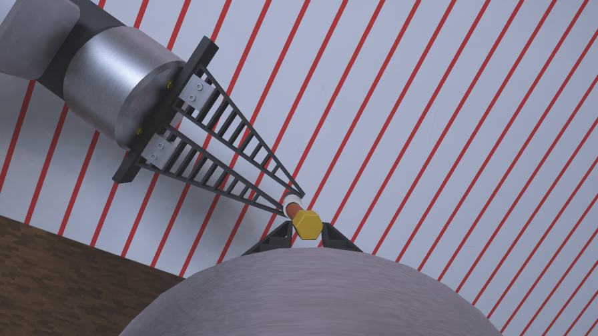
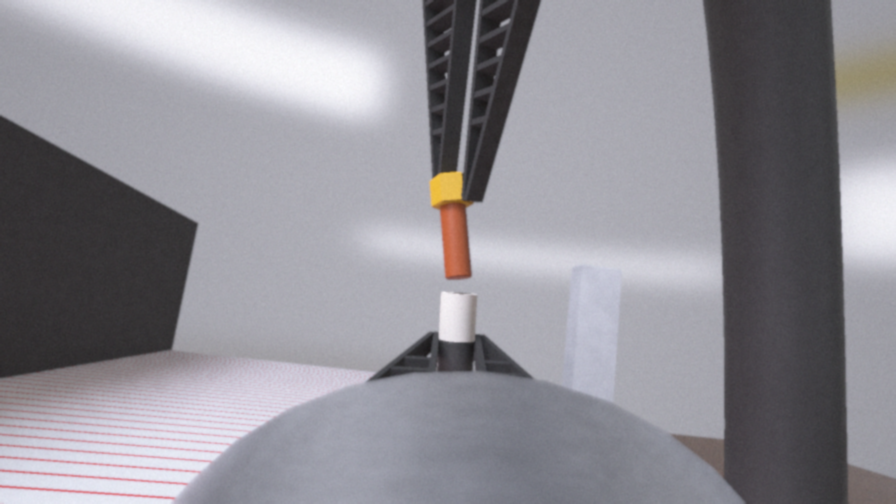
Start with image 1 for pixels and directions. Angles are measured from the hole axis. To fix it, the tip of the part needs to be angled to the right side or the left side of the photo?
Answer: It needs to be angled to the right side.
